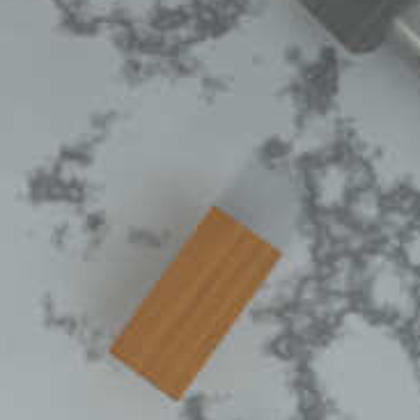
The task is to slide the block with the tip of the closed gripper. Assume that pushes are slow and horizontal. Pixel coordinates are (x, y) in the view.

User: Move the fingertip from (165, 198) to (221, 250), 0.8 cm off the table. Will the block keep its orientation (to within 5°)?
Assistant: No.
